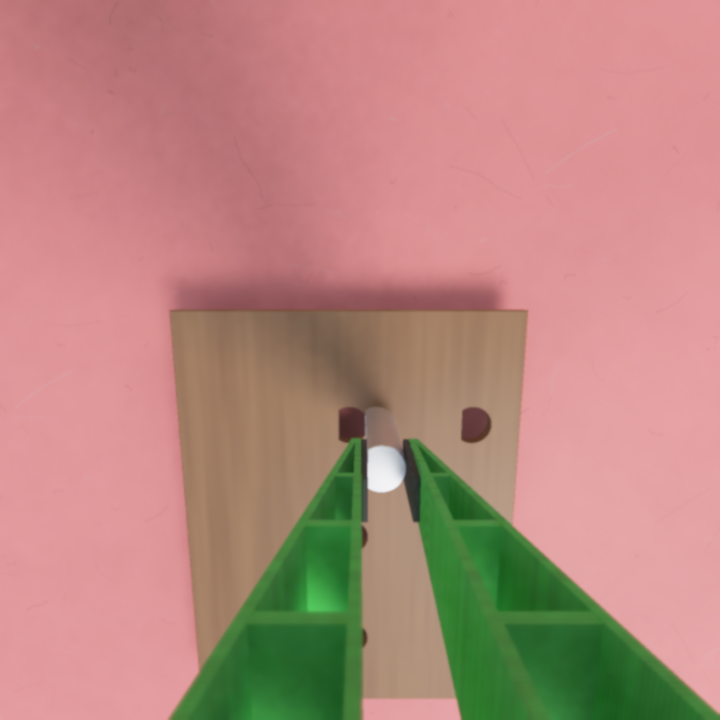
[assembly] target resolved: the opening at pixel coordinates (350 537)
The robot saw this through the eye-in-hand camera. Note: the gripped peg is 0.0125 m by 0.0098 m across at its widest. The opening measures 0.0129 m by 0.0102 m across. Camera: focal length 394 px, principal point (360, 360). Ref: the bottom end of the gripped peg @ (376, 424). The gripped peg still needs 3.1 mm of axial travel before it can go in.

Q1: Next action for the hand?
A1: Move the gripped peg 9.5 mm left and 42.6 mm to the far side. Then guide it straight in.
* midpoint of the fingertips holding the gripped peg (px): (384, 456)
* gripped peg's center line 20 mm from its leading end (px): (379, 449)
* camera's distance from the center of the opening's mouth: 15.3 cm
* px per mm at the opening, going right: 2.8
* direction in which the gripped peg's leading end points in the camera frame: [0.00, -0.18, 0.98]
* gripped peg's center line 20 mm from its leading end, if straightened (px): (379, 448)
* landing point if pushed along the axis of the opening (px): (375, 421)
